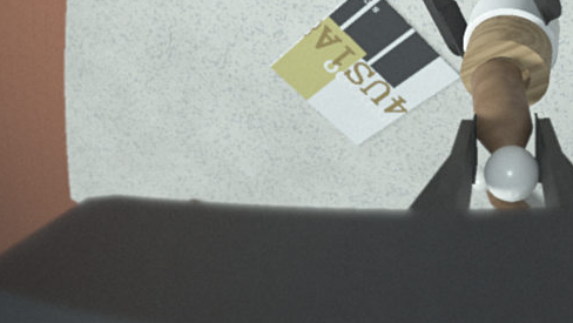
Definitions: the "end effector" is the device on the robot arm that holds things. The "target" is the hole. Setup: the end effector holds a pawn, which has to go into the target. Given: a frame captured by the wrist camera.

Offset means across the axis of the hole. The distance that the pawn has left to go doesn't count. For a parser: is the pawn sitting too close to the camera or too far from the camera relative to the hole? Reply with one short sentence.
It is too close to the camera.
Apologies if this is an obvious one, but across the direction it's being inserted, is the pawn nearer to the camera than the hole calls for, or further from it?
nearer
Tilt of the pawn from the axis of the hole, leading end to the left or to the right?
Left
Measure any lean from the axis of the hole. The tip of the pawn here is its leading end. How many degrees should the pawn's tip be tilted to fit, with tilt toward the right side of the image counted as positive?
14°
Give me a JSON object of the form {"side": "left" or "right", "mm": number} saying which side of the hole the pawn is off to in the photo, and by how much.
{"side": "left", "mm": 2.0}
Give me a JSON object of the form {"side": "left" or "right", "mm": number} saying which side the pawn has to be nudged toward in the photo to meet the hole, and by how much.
{"side": "right", "mm": 2.0}
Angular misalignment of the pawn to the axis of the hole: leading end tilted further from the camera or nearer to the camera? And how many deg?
3° further
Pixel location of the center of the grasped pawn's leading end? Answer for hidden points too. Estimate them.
(496, 79)
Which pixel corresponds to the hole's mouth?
(504, 77)
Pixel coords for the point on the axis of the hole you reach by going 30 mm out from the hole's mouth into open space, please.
(487, 159)
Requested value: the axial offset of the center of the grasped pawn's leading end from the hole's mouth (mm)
3.0
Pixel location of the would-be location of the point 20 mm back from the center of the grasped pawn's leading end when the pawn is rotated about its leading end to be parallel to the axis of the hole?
(484, 132)
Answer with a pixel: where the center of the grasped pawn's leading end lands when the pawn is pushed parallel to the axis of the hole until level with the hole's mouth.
(497, 72)
